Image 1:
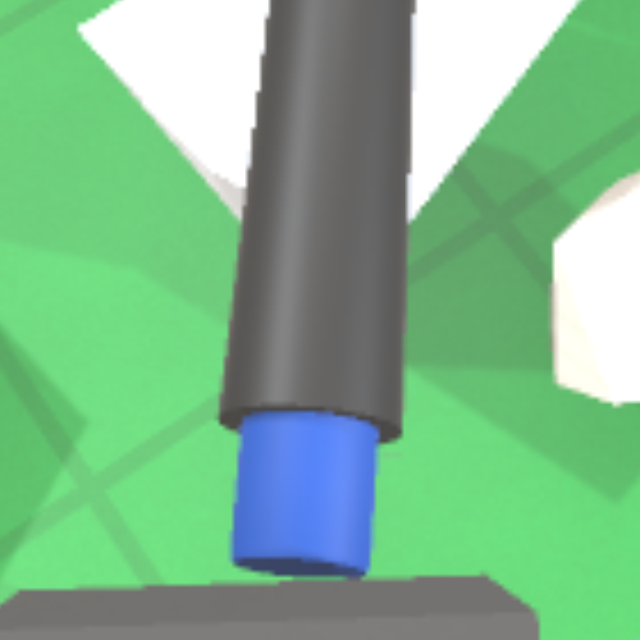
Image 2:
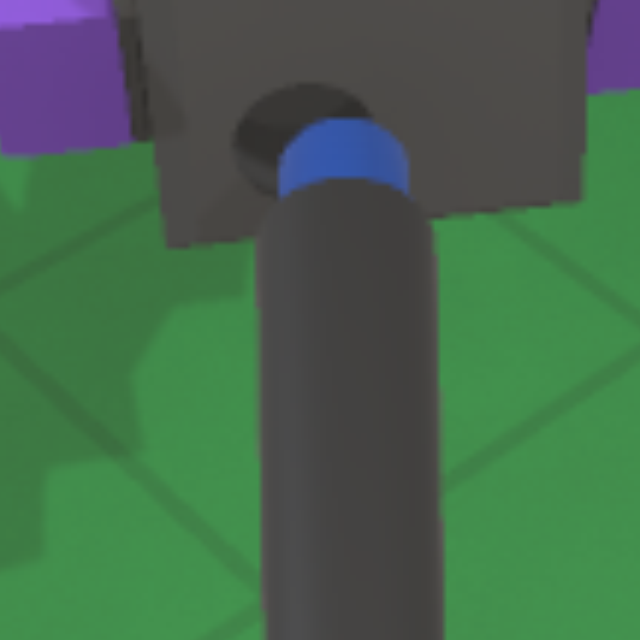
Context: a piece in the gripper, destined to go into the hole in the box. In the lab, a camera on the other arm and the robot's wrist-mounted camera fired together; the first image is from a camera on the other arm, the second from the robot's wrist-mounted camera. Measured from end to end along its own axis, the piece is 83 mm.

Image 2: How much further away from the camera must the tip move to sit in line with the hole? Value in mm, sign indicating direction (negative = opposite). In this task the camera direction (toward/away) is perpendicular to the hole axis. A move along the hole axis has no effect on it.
-1
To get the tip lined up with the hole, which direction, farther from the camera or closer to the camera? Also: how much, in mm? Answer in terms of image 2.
Closer, 1 mm
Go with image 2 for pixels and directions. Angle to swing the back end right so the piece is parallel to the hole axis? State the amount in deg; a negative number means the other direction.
6
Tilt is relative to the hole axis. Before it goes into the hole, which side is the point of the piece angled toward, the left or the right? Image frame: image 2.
It's angled toward the right.
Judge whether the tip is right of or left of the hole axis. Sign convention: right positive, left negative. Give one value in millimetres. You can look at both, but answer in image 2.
2
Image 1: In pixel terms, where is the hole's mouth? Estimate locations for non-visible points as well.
(339, 610)
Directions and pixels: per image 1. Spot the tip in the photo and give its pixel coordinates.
(299, 568)
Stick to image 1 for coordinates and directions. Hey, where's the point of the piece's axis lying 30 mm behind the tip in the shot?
(333, 106)
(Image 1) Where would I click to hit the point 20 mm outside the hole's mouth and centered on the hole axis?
(325, 287)
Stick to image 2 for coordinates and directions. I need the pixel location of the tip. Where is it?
(344, 167)
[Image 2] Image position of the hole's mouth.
(305, 143)
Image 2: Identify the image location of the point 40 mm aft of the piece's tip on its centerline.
(353, 615)
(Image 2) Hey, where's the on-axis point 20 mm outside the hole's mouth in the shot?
(342, 337)
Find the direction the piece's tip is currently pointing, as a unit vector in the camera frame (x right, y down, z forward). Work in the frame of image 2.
[-0.03, -0.63, 0.77]
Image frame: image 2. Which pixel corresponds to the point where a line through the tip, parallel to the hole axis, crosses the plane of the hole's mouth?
(339, 144)
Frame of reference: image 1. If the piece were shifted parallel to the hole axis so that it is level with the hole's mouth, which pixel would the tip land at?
(300, 612)
